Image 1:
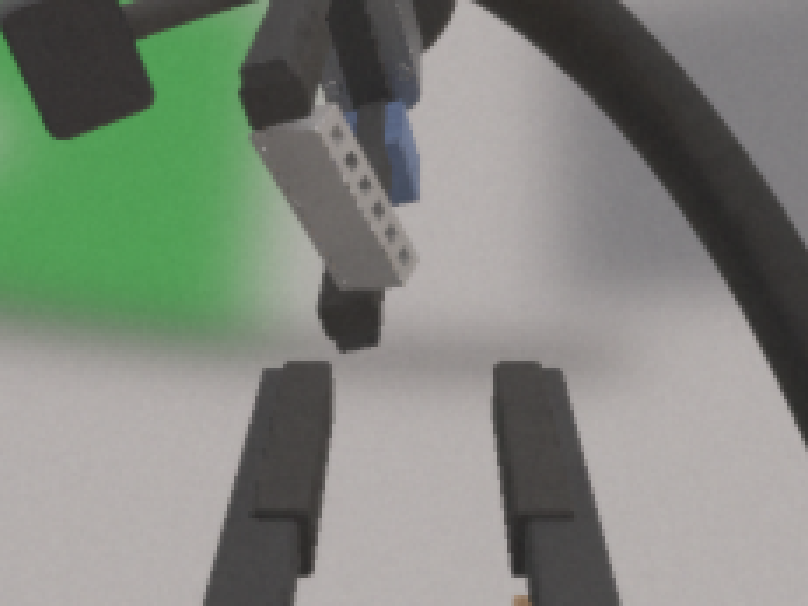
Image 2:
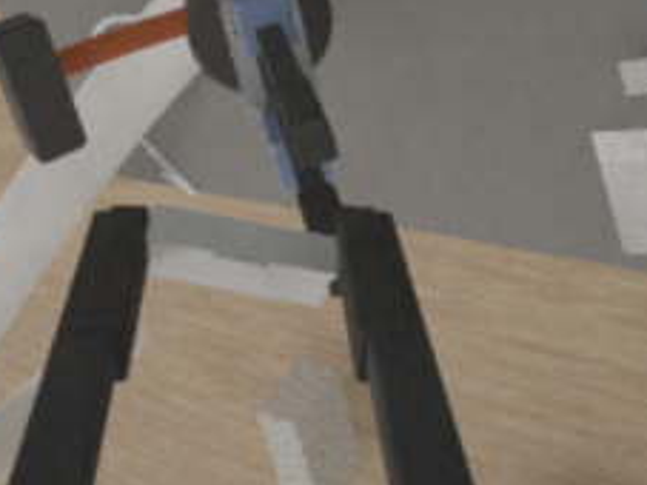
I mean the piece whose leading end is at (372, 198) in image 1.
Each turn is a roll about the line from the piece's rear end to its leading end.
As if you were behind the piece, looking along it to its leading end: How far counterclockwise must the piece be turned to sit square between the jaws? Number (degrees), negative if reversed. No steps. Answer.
8

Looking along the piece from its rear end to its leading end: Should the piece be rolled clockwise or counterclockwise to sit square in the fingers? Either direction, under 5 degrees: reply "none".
counterclockwise

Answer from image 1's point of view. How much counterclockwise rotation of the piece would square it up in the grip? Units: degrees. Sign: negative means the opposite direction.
-8

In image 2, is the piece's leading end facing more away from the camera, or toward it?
away

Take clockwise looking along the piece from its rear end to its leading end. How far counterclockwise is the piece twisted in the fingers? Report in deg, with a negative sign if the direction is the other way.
-8

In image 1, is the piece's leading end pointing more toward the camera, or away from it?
toward
